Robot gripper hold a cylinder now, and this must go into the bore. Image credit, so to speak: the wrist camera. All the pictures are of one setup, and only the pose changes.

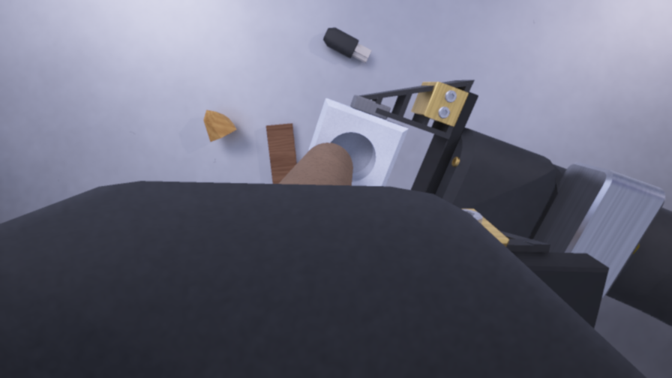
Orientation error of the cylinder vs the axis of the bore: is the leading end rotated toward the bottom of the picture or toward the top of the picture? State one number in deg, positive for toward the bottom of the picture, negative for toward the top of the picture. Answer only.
0.1
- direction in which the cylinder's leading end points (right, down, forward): [0.07, -0.26, 0.96]

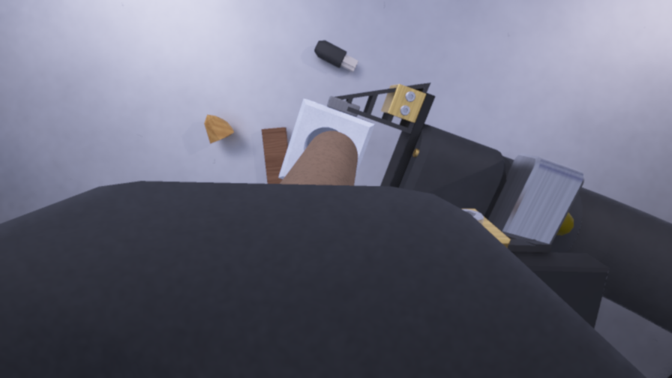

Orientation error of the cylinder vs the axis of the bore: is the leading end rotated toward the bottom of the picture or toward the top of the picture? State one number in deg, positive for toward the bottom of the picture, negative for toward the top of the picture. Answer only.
-7.2
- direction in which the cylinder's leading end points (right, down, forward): [0.10, -0.35, 0.93]
